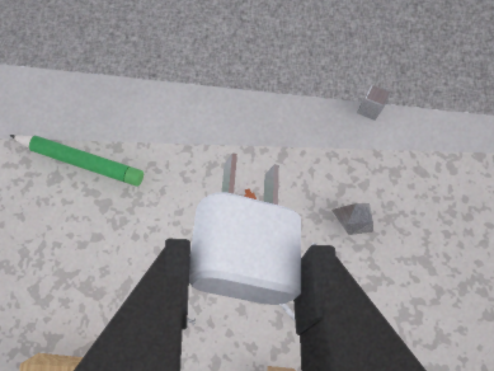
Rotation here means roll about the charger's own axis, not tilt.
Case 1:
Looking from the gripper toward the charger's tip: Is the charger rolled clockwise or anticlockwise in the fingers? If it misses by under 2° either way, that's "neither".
clockwise

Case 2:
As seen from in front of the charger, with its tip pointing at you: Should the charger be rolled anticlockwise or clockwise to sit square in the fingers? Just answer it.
clockwise
